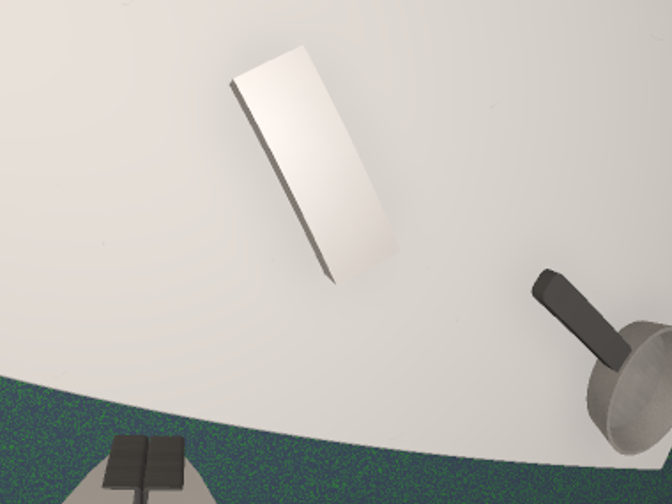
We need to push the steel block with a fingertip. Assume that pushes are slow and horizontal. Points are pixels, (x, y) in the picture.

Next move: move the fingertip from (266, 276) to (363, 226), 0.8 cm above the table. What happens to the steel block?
It slides, and turns counterclockwise by about 30° (seen from above).
